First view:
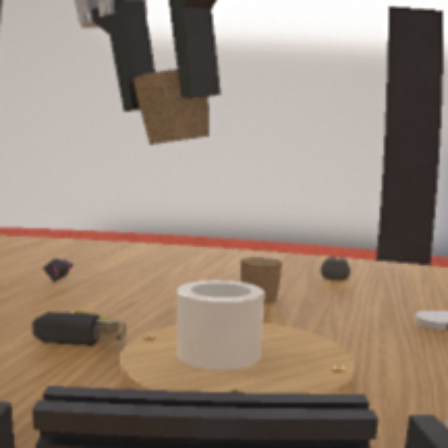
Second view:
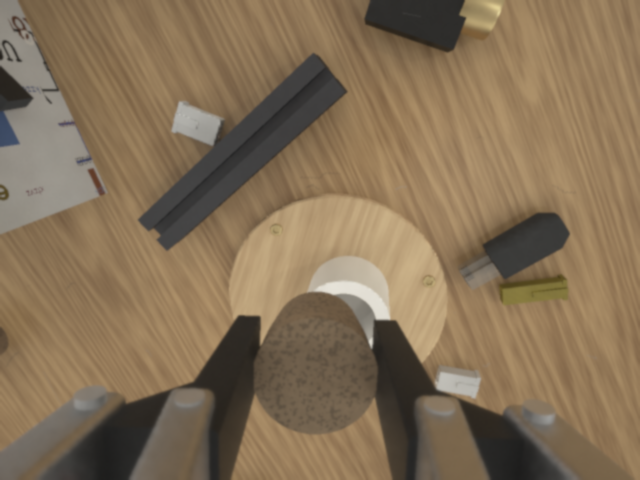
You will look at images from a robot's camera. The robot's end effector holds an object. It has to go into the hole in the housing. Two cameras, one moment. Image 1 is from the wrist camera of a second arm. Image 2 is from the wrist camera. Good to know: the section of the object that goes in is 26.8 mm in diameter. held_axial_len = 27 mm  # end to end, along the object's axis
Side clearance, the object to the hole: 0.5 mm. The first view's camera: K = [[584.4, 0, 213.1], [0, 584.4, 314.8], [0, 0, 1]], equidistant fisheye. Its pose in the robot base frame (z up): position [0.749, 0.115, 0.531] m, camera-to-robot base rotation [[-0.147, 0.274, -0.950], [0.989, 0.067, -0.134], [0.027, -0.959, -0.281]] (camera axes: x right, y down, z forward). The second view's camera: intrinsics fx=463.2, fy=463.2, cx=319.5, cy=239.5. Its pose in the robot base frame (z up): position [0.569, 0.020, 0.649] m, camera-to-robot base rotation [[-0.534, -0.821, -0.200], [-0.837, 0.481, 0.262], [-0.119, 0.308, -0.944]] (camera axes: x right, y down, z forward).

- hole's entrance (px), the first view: (220, 290)
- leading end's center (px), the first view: (179, 140)
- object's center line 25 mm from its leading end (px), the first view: (170, 78)
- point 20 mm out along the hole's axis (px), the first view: (222, 246)
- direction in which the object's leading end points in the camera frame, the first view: [0.14, 0.95, 0.29]
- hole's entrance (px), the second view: (344, 322)
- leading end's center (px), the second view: (316, 331)
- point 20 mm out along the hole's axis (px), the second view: (340, 346)
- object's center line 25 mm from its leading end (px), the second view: (315, 374)
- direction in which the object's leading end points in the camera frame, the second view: [0.01, -0.19, 0.98]
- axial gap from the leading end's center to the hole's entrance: 0.0664 m
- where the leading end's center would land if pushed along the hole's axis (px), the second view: (336, 252)
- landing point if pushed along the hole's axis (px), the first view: (177, 304)
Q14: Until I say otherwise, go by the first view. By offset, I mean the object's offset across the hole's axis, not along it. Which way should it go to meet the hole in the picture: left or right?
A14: Right
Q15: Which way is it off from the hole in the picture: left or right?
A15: Left
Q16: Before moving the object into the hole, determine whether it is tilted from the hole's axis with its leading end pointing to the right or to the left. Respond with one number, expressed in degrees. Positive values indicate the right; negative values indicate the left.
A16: +9.4
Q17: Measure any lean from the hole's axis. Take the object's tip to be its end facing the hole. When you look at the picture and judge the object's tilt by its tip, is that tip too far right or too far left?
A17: The tip is too far right.
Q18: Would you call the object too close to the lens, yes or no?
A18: Yes
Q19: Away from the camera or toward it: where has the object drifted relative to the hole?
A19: Toward it
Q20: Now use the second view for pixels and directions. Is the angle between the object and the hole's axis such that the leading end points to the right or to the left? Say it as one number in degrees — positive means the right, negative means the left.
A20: -5.3
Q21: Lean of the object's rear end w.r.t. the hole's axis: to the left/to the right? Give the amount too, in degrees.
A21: right, 5.3°
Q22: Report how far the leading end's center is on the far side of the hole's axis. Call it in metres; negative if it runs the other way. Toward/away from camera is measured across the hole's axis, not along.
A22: -0.0312
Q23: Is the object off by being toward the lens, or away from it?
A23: Toward the lens, 31.2 mm.
